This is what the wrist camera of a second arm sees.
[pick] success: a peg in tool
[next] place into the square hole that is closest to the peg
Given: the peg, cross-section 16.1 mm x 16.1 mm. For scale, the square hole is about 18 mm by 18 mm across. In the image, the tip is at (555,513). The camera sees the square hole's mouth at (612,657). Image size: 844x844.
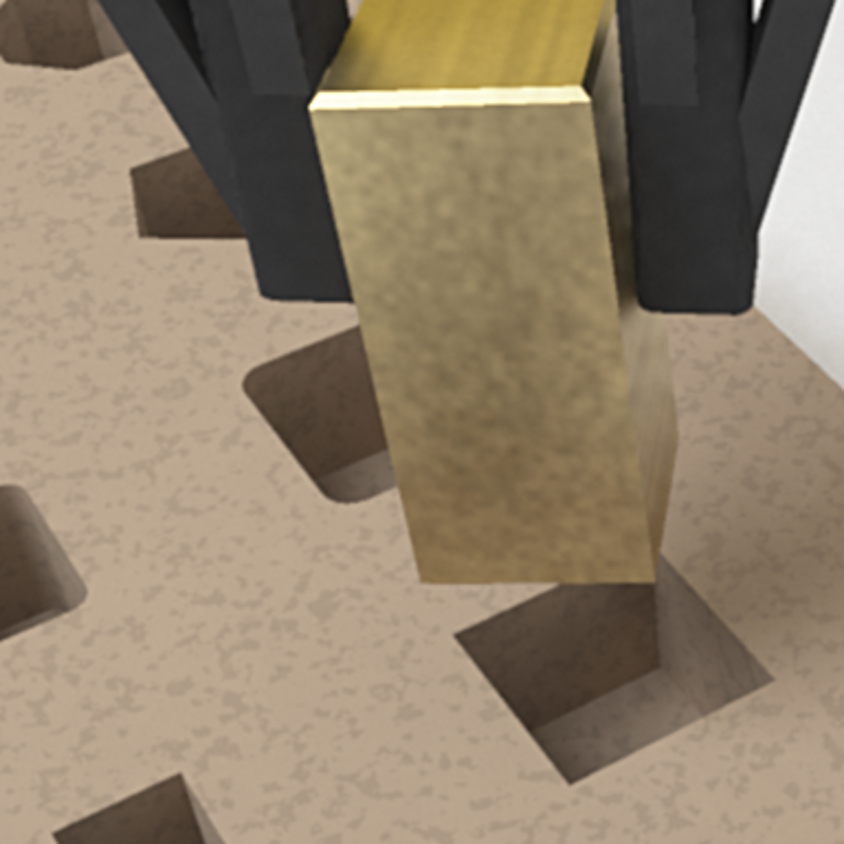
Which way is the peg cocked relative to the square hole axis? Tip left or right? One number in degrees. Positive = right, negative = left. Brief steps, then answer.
Tip at (555,513)
30 mm back along its center line: (490,134)
If it were straight, that would be at (512,156)
The difference has a component of 20.0 px left
At about 16.54 px/mm, that's 20.0 / 16.54 = 1.2 mm
Its rear end leans asin(1.2 / 30) = 2° that way, so its tip points right
Answer: 2
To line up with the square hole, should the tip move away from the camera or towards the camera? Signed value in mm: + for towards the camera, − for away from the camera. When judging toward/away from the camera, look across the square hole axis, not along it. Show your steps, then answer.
Tip at (555,513), square hole at (612,657)
Gap along the axis ≈ 15.9 mm
Pushed straight in, it lands at (573,664)
Its miss has a component of 2.5 px towards the camera
Scale that way ≈ 9.71 px/mm
Offset = 2.5 / 9.71 = 0.3 mm
Answer: -0.3
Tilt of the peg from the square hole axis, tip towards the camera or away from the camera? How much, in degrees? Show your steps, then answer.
Tip at (555,513)
30 mm back along its center line: (490,134)
If it were straight, that would be at (512,156)
The difference has a component of 25.8 px away from the camera
At about 9.47 px/mm, that's 25.8 / 9.47 = 2.7 mm
Its rear end leans asin(2.7 / 30) = 5° that way, so its tip points towards the camera
Answer: 5 degrees towards
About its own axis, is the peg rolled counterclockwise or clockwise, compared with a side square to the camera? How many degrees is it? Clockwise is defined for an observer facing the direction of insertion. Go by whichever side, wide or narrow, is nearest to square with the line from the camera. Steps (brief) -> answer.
Across its tip, its midline runs from (451,514) to (660,513)
Square to the camera, that would run from (450,531) to (659,496)
So it's rolled about 14° clockwise
Answer: 14 degrees clockwise
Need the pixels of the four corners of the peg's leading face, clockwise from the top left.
(469,449), (671,447), (648,583), (431,584)
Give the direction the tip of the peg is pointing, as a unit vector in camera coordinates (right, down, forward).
[0.07, 0.74, 0.67]
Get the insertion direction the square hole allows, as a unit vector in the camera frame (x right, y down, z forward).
[0.02, 0.68, 0.73]
